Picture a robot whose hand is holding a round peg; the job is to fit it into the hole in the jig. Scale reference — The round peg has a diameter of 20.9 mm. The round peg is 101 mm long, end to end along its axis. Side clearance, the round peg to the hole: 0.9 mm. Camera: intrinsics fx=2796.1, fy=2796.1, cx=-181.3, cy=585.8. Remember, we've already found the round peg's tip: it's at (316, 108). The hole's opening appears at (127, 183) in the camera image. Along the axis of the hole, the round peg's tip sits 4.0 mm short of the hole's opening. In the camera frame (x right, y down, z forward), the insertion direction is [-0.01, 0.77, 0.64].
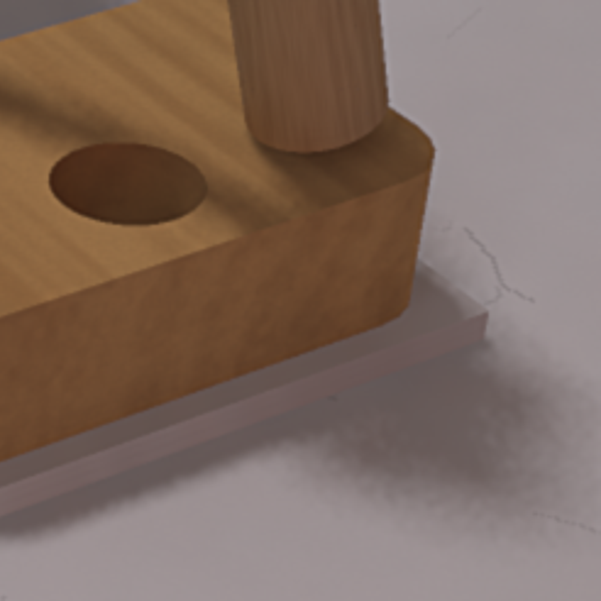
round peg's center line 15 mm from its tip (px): (305, 22)
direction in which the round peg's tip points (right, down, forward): [0.22, 0.70, 0.68]
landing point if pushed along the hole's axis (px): (313, 132)

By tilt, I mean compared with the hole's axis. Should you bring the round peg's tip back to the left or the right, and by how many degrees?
The left, 12°

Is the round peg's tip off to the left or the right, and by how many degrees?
The right, 12°

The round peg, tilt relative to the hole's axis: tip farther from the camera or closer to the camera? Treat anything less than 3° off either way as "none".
farther

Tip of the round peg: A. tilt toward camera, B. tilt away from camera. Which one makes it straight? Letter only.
A

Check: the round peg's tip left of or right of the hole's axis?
right

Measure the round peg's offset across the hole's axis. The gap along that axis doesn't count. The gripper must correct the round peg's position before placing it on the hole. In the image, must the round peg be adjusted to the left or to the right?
To the left

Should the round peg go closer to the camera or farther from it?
Closer
